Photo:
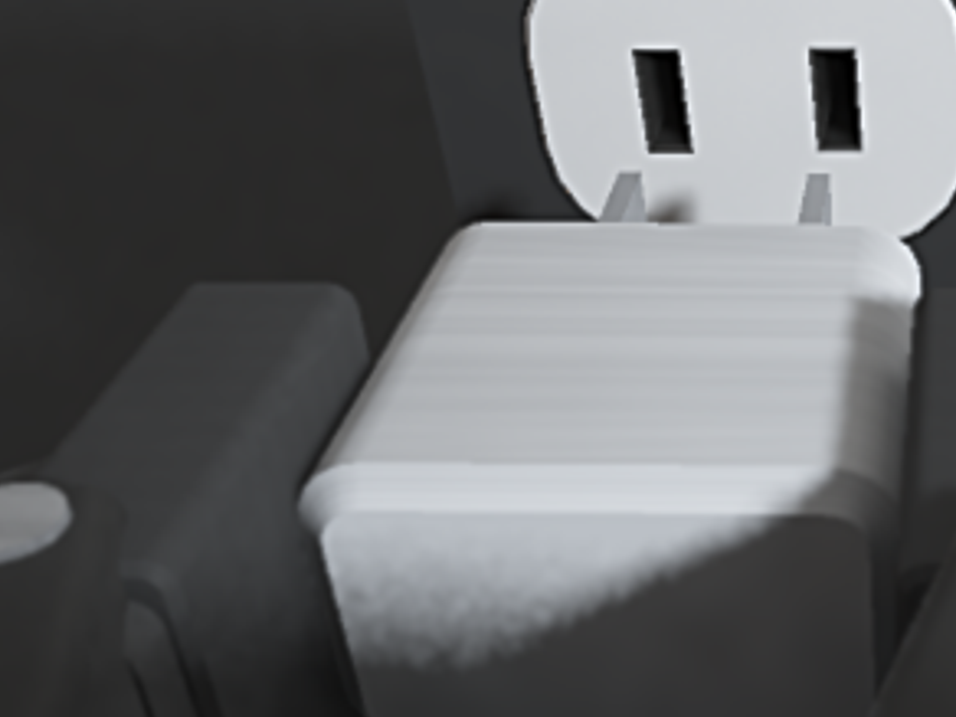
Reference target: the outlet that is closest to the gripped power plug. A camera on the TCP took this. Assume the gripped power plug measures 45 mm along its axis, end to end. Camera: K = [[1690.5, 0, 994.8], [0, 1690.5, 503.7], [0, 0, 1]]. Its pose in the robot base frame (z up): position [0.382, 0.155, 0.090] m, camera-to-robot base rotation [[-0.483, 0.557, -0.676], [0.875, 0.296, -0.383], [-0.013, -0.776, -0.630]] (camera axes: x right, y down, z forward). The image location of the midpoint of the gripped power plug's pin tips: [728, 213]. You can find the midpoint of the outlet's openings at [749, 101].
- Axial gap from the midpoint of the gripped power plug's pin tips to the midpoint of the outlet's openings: 12.0 mm
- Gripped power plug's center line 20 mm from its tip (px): [687, 358]
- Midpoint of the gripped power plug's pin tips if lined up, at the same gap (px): [727, 180]

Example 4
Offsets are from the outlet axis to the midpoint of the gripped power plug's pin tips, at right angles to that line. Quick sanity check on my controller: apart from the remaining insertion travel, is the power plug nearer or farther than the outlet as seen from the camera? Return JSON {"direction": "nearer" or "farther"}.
{"direction": "farther"}

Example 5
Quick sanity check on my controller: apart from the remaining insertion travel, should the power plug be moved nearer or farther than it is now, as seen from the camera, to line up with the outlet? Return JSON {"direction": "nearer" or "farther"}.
{"direction": "nearer"}

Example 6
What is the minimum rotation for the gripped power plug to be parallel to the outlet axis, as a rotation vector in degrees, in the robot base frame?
[-2, 4, -1]

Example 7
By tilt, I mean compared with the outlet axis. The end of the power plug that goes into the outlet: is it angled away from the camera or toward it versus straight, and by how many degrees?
Away from the camera, 5°

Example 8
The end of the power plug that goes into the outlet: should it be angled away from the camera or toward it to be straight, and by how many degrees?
Toward the camera, 5°
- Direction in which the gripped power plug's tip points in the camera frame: [-0.01, -0.57, 0.82]

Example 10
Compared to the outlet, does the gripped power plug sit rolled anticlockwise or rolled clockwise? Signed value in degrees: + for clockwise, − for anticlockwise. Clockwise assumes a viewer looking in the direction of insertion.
2
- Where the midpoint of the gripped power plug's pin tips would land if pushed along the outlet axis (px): [750, 133]
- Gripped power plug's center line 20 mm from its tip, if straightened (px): [682, 380]
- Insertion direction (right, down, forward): [0.01, -0.63, 0.78]

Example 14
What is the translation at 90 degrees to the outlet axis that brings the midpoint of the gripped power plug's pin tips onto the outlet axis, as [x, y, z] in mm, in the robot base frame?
[-0.1, 0.2, 2.6]

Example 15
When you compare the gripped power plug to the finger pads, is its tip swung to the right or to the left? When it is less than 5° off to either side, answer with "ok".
ok
